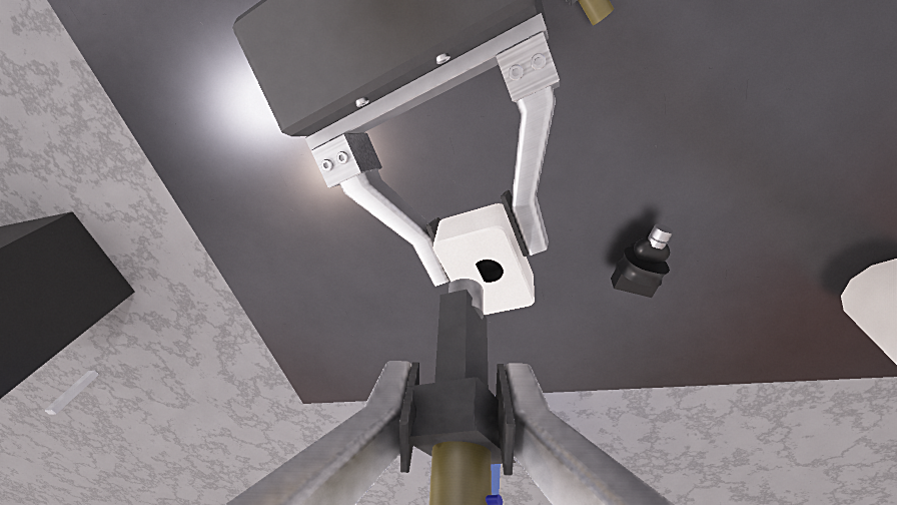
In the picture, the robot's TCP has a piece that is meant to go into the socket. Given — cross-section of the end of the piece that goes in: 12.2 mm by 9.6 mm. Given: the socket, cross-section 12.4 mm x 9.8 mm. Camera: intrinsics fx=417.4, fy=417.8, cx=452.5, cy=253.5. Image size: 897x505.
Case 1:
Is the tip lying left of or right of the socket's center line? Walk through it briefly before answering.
Tip at (464, 288), socket at (487, 271)
Gap along the axis ≈ 27.0 mm
Pushed straight in, it lands at (471, 239)
Its miss has a component of 19.6 px left
Scale that way ≈ 2.58 px/mm
Offset = 19.6 / 2.58 = 7.6 mm
Answer: left
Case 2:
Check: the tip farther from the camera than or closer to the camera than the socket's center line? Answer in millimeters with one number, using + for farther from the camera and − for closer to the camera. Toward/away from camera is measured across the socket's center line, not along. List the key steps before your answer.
Tip at (464, 288), socket at (487, 271)
Gap along the axis ≈ 27.0 mm
Pushed straight in, it lands at (471, 239)
Its miss has a component of 29.9 px closer to the camera
Scale that way ≈ 1.99 px/mm
Offset = 29.9 / 1.99 = 15.0 mm
Answer: -15.0
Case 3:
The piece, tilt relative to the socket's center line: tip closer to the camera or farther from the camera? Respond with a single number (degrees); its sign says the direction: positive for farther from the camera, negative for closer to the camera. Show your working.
Tip at (464, 288)
50 mm back along its center line: (461, 452)
If it were straight, that would be at (444, 435)
The difference has a component of 19.5 px farther from the camera
At about 1.98 px/mm, that's 19.5 / 1.98 = 9.8 mm
Its back end leans asin(9.8 / 50) = 11° that way, so its tip points closer to the camera
Answer: -11
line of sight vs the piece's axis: 56°
